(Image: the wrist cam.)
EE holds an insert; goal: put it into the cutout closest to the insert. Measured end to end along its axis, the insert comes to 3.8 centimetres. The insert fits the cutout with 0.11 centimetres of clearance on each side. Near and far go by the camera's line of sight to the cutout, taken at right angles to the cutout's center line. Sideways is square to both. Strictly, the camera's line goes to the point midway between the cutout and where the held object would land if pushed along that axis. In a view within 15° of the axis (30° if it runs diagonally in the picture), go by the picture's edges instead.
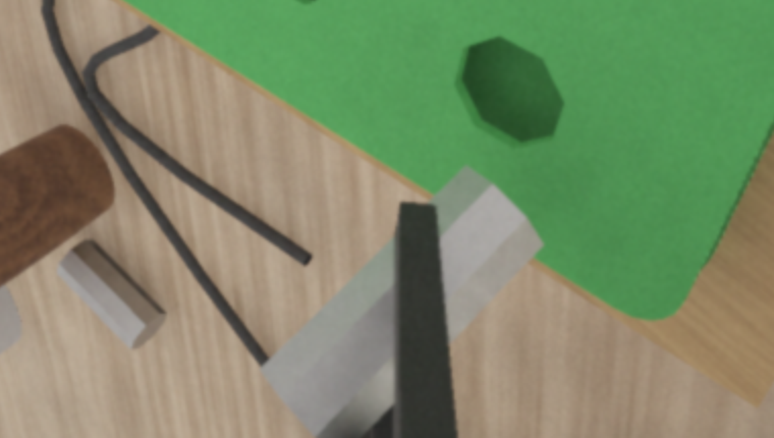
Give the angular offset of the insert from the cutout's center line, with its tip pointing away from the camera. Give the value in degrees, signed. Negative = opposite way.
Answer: -33
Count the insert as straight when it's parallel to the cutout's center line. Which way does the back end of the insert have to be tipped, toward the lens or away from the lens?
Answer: Toward the lens
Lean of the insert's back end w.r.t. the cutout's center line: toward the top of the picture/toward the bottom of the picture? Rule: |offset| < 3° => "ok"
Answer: ok
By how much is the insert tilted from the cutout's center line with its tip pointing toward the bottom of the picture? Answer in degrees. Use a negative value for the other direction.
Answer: -1
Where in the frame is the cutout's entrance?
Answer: (507, 93)
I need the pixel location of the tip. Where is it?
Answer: (500, 207)
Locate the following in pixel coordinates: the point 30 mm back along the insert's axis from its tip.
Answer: (345, 366)
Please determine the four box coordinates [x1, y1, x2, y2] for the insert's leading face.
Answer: [461, 166, 542, 247]
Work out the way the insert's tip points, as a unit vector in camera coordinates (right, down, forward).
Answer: [0.72, -0.65, 0.25]
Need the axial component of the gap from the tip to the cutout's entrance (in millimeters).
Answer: 11.3 mm
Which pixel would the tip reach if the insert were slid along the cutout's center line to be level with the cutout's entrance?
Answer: (538, 167)
